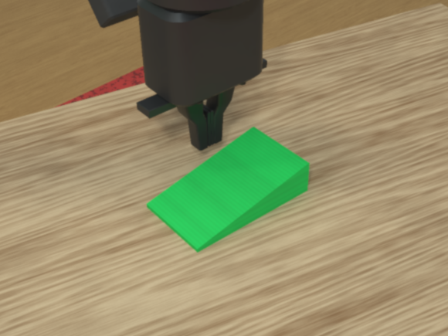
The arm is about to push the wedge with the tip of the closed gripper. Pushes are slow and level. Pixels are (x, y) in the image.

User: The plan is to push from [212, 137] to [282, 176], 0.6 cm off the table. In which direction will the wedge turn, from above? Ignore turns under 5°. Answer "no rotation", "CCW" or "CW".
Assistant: CW

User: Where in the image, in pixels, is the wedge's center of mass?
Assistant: [241, 182]

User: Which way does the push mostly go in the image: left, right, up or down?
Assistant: right
